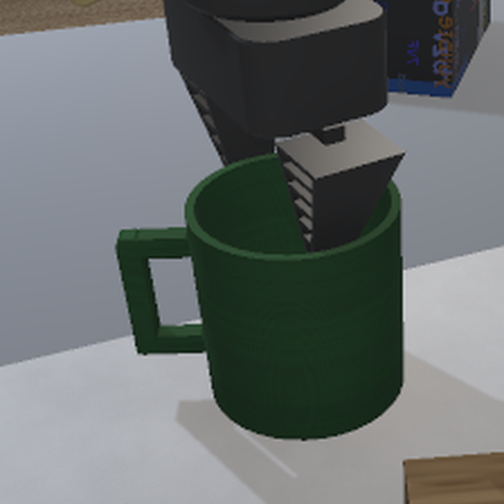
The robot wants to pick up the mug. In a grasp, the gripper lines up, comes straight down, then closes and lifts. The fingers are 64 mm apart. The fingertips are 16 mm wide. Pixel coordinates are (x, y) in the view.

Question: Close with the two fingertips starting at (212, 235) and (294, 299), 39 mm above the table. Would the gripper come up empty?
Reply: No.
